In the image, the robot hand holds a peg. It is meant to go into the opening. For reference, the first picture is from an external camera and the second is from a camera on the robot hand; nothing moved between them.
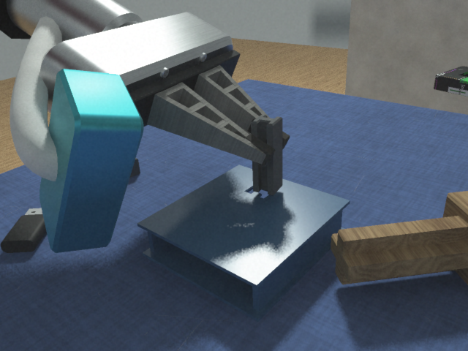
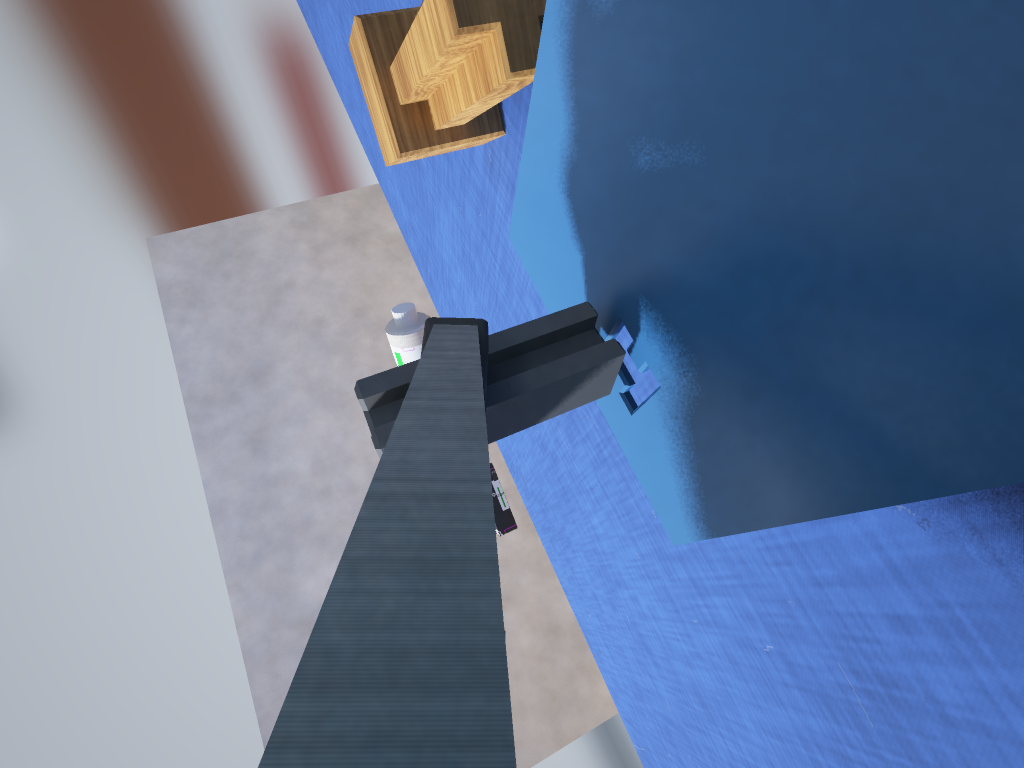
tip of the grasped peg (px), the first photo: (267, 189)
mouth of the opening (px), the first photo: (261, 189)
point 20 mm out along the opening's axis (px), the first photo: (260, 155)
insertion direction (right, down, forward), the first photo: [0.05, 0.89, 0.45]
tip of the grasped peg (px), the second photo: (602, 347)
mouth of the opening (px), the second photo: (625, 368)
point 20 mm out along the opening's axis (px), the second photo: (515, 412)
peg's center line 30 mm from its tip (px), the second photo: (430, 412)
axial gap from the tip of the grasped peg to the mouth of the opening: 2 mm
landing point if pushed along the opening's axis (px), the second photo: (612, 343)
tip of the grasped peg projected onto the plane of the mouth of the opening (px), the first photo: (268, 192)

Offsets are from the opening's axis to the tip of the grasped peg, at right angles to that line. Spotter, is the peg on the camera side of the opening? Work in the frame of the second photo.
No

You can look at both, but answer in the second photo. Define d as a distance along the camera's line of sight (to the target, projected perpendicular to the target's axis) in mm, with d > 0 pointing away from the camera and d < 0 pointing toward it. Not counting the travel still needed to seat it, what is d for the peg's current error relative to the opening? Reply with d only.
1

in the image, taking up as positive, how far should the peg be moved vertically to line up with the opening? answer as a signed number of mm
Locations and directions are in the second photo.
-5 mm

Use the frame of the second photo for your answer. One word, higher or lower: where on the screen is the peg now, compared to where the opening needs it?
higher

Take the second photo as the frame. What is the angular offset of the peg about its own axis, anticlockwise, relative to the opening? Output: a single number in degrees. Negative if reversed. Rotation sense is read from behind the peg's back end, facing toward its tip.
+11

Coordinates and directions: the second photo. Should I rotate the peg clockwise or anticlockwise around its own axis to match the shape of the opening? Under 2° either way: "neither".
clockwise
